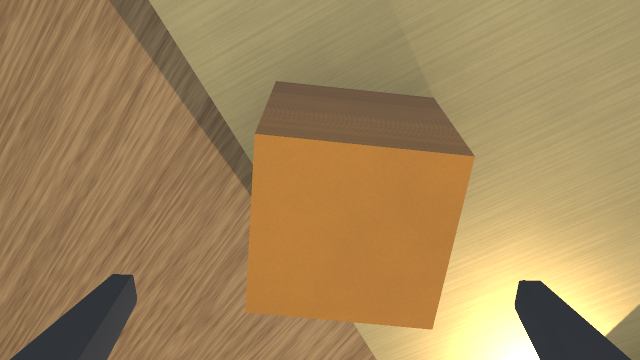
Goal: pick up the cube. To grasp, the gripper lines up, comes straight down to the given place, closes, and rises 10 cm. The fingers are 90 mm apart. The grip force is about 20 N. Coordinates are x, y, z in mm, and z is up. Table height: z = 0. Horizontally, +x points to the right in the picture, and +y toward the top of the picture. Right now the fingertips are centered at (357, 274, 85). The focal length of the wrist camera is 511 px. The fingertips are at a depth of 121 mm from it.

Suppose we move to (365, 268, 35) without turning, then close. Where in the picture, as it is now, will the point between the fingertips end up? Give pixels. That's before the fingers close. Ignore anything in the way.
(350, 213)

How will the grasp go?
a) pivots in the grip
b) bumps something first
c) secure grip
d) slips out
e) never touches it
c
